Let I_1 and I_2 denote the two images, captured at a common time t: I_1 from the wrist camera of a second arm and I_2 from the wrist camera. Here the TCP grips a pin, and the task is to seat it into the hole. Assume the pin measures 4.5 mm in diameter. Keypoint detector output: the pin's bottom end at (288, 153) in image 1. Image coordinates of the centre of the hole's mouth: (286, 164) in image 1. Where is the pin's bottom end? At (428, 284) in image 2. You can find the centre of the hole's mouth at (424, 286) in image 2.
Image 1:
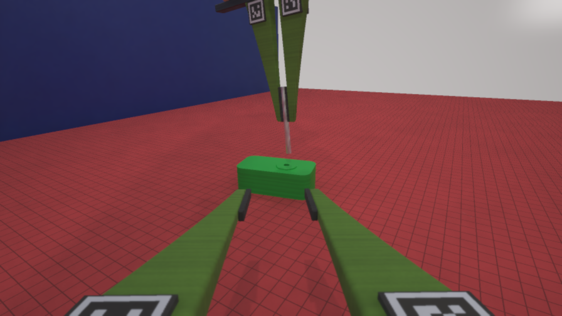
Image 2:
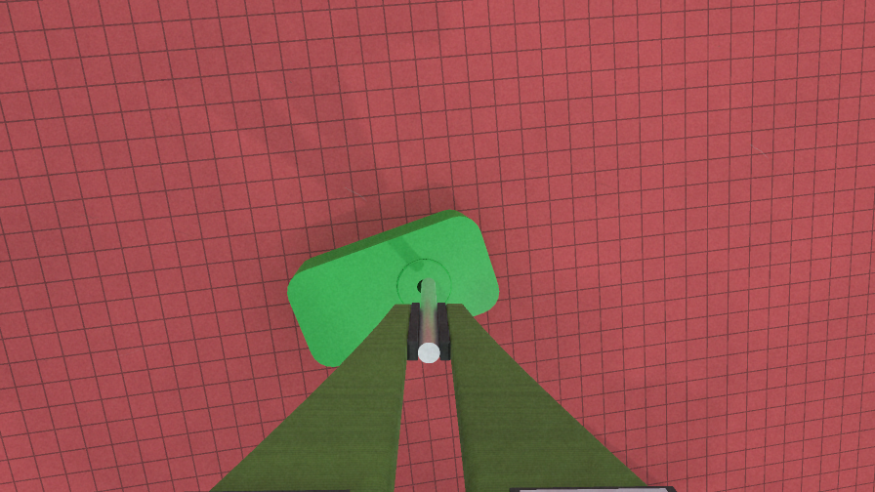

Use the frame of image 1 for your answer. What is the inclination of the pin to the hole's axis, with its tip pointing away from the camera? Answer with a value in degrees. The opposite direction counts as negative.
-3
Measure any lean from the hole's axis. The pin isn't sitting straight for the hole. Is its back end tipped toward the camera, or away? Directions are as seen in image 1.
Away
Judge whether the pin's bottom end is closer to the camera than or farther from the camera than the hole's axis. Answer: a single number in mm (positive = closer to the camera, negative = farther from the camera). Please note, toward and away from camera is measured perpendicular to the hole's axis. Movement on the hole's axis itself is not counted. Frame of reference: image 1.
-2.6
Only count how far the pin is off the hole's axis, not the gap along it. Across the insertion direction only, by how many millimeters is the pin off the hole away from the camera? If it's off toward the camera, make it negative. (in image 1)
+2.6 mm
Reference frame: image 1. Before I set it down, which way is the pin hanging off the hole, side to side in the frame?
Right
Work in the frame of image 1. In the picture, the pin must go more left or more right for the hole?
More left
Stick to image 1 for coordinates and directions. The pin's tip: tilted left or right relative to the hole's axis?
Right
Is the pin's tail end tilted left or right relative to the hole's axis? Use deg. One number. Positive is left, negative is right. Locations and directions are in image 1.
5
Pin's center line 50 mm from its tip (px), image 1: (284, 95)
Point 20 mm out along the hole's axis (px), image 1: (286, 143)
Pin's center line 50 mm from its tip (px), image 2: (428, 340)
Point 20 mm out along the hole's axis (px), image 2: (430, 303)
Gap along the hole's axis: 10.3 mm
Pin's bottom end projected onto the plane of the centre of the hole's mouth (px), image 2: (425, 277)
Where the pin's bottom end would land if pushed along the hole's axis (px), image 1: (288, 163)
